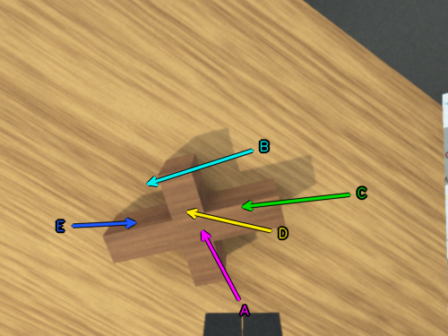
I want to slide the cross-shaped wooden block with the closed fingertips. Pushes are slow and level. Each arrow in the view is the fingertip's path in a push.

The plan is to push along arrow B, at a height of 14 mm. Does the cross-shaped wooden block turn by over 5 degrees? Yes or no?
Yes
